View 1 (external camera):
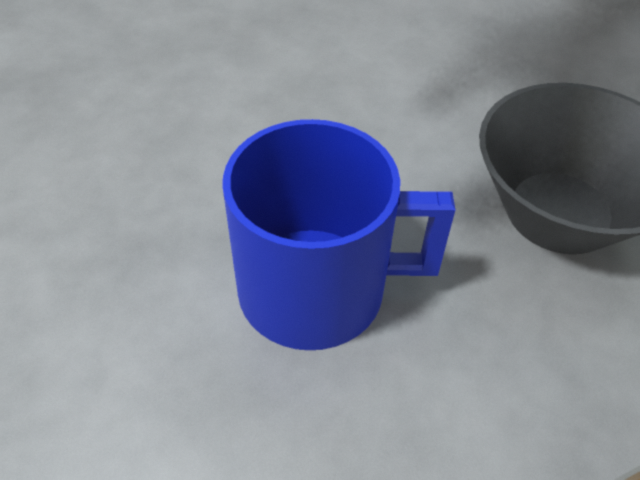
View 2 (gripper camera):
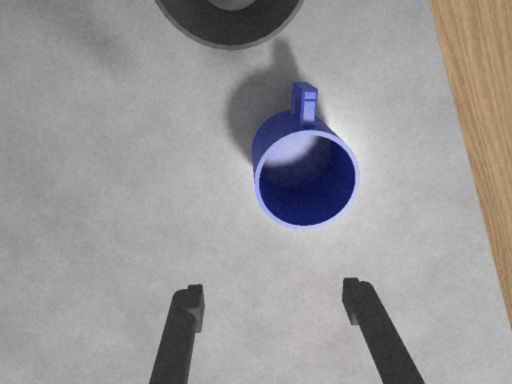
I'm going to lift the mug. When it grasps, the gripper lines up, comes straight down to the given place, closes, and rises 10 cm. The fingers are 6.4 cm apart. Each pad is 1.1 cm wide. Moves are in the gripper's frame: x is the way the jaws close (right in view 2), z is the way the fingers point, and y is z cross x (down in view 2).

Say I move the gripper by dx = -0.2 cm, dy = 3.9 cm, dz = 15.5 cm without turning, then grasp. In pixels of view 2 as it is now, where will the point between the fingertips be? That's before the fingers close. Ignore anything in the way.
[257, 218]

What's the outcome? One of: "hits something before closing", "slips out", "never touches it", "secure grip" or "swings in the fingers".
hits something before closing

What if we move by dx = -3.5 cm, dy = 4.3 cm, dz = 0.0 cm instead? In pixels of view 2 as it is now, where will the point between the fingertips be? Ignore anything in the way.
[204, 365]

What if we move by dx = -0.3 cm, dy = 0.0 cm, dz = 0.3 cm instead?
[266, 289]

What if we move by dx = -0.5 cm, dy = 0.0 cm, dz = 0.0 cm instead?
[263, 292]

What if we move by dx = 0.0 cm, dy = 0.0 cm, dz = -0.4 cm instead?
[274, 298]

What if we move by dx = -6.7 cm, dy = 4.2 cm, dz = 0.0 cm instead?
[140, 366]

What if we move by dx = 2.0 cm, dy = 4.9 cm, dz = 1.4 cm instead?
[307, 346]

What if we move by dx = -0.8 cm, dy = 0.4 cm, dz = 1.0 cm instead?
[256, 287]

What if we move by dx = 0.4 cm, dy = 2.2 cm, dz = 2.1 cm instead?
[277, 300]
